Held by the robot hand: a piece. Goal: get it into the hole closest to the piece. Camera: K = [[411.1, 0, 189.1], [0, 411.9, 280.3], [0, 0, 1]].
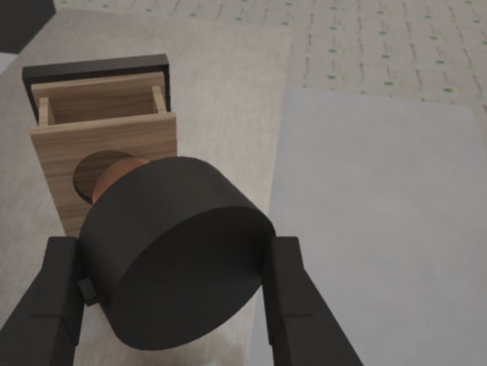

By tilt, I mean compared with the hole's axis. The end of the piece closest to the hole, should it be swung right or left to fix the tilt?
It should be swung right.
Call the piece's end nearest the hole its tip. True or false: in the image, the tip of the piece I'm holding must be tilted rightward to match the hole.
True
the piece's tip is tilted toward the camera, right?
no
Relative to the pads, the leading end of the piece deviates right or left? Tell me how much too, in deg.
29° left
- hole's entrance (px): (110, 181)
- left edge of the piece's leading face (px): (93, 201)
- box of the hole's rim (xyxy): [72, 149, 147, 208]
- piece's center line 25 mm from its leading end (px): (156, 230)
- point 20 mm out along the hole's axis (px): (115, 218)
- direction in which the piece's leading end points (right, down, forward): [-0.49, -0.66, 0.57]
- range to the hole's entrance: 16.3 cm
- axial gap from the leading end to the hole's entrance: 6.1 mm
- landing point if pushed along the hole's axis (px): (125, 180)
